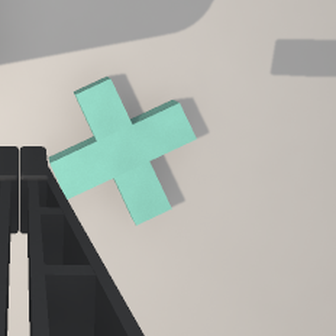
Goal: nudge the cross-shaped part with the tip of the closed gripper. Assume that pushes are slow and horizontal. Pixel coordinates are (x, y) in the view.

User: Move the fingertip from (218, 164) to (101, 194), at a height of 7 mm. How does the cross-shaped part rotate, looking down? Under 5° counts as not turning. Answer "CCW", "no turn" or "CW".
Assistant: CW
